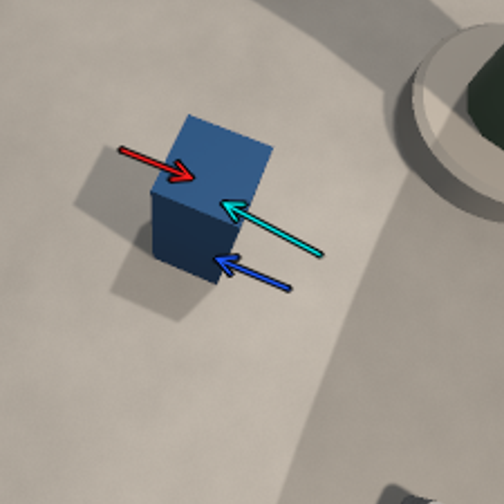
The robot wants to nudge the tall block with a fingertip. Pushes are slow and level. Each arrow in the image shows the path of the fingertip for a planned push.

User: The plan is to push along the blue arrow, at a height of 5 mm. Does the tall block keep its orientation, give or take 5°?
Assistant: No.
